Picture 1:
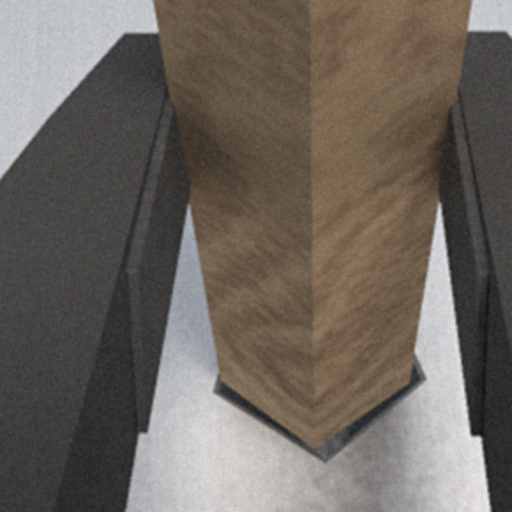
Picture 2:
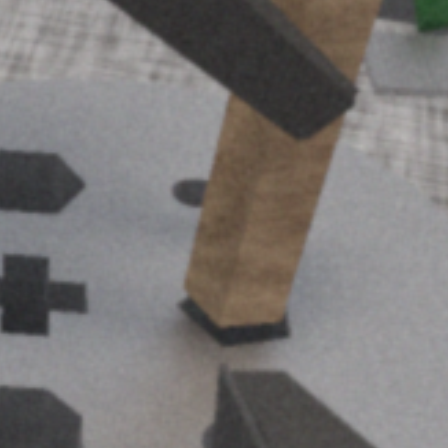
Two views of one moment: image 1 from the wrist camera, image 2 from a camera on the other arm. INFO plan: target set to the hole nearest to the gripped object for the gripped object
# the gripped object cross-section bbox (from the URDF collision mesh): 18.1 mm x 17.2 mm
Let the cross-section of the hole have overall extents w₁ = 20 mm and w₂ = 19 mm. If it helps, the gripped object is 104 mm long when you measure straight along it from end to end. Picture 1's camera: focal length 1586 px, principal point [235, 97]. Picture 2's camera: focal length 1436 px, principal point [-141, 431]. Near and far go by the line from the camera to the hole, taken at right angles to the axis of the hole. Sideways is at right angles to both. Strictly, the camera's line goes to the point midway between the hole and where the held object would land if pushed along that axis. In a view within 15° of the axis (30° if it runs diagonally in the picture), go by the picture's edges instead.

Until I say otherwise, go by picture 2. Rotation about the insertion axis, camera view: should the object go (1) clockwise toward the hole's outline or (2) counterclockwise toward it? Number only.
2
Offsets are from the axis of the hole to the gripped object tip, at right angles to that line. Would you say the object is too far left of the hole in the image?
Yes
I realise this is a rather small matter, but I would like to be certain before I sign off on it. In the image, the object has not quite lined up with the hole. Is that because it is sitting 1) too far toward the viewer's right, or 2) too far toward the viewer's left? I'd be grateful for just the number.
2
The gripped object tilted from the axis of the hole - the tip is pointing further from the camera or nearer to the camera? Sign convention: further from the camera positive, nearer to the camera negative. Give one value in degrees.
0.0
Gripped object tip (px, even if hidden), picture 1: [314, 355]
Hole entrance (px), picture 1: [317, 352]
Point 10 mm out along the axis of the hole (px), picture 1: [317, 318]
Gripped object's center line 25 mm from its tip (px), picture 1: [314, 259]
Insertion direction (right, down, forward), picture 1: [0.05, 0.46, 0.88]
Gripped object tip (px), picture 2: [234, 300]
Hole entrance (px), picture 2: [238, 309]
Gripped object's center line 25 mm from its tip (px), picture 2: [266, 187]
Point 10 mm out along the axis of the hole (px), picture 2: [250, 267]
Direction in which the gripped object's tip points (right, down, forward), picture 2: [-0.02, 0.69, 0.72]
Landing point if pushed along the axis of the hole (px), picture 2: [232, 308]
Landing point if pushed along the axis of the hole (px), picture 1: [314, 362]
